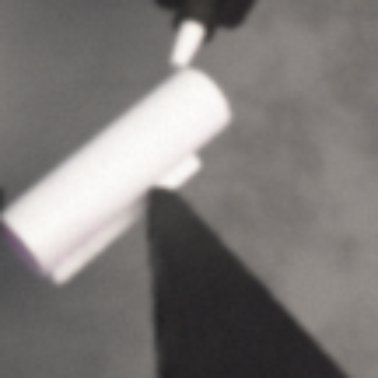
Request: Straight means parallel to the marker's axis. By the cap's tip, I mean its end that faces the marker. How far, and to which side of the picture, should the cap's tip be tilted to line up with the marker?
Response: 26° to the left

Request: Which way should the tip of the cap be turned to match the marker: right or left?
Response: Left

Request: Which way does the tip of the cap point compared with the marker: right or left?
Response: Right

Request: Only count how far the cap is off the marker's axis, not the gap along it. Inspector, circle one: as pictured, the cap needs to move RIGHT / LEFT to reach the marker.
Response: Left
